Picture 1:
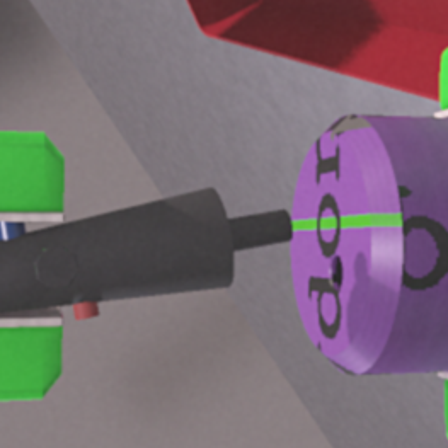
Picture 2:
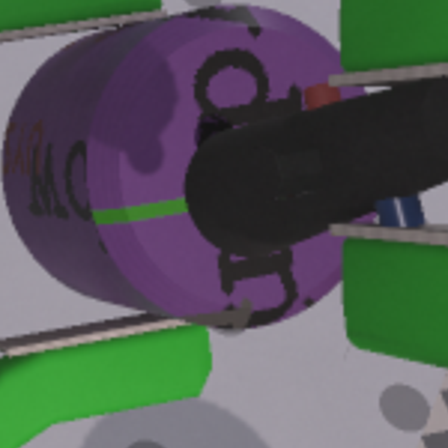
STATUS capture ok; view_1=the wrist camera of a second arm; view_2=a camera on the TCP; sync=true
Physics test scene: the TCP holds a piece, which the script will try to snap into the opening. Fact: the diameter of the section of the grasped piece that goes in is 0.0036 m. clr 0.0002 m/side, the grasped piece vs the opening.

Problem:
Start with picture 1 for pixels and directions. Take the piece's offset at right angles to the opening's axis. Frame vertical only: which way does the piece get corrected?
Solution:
Toward the bottom
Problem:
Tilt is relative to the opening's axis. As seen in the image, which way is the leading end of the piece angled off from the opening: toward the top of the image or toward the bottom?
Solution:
top
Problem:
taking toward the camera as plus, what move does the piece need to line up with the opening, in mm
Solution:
-6 mm
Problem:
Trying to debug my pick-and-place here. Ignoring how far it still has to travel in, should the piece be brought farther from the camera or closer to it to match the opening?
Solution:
Farther
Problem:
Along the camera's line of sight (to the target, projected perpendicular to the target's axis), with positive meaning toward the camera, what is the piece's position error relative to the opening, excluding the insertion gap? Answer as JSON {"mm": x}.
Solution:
{"mm": 6}
